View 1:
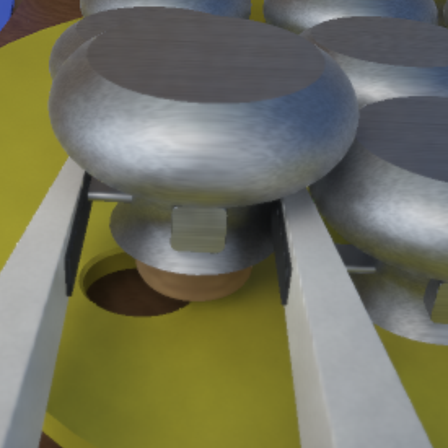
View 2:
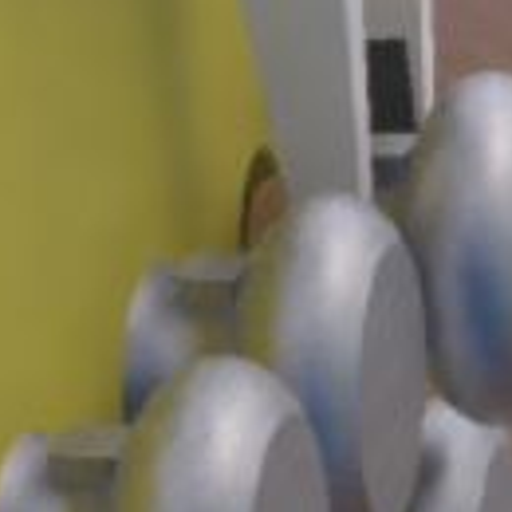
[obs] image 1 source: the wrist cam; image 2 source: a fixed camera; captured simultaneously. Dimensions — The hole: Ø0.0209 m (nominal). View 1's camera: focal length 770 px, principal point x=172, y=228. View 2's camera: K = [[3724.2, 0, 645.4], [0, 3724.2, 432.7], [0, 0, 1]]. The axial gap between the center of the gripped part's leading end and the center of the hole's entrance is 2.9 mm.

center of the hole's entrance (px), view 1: x=141, y=278
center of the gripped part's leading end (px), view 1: x=193, y=266
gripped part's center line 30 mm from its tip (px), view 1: x=202, y=112
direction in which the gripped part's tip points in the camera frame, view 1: [-0.03, 0.83, 0.56]
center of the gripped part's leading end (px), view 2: x=266, y=255
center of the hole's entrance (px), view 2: x=263, y=227
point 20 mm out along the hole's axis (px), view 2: x=405, y=230
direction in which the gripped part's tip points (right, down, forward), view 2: [-0.98, 0.01, 0.18]
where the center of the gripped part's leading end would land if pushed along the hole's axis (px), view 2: x=246, y=255
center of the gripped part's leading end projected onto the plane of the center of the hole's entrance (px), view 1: x=193, y=279
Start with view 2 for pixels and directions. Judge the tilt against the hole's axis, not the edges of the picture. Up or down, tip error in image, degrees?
Down 3°
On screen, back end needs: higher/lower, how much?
Lower, 3°
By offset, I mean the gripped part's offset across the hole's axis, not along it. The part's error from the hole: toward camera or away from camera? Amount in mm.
Toward camera, 8.5 mm.
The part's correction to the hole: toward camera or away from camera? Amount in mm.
Away from camera, 8.5 mm.
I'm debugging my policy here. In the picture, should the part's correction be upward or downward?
Upward
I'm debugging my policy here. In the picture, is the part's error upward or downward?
Downward
